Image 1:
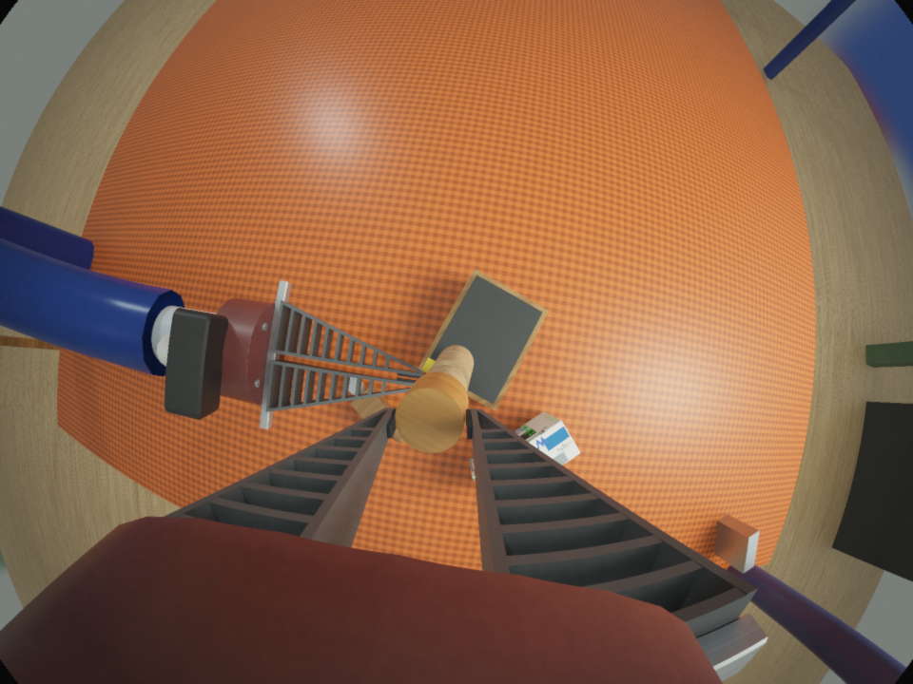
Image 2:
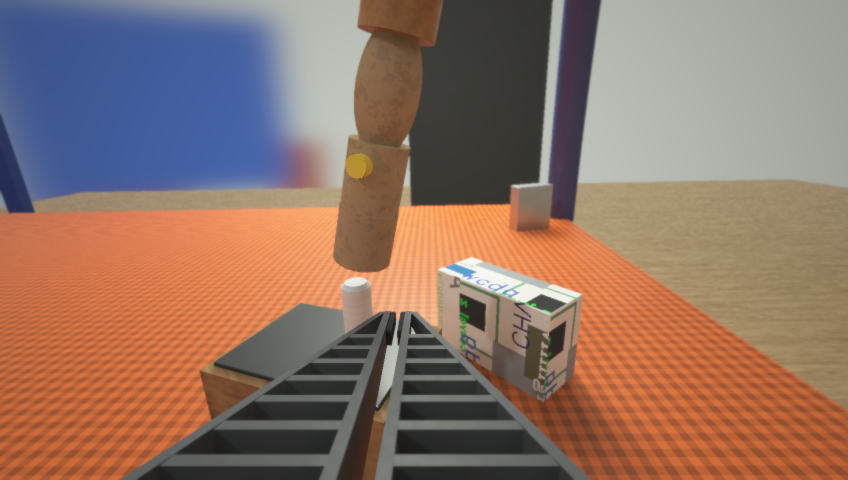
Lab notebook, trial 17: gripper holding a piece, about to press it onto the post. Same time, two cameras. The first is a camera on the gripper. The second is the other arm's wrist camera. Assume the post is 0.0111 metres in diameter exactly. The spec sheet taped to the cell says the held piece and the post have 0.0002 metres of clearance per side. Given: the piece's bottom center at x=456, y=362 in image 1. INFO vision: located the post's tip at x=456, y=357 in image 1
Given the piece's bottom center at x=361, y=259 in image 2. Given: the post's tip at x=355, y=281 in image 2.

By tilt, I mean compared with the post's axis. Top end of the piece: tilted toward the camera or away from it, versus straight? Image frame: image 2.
Toward

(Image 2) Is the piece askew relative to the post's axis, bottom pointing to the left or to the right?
Left

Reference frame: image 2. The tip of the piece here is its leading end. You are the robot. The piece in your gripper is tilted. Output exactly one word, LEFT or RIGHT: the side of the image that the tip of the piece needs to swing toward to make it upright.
RIGHT
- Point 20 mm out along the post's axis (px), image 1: x=456, y=357
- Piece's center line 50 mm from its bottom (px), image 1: x=445, y=385
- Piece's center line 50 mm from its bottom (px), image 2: x=383, y=116
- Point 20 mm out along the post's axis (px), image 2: x=351, y=229
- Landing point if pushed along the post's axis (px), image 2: x=363, y=281
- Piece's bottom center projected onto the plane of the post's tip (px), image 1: x=455, y=362

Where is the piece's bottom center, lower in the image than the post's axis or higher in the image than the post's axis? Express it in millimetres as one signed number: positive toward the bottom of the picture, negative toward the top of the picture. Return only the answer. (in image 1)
2.9
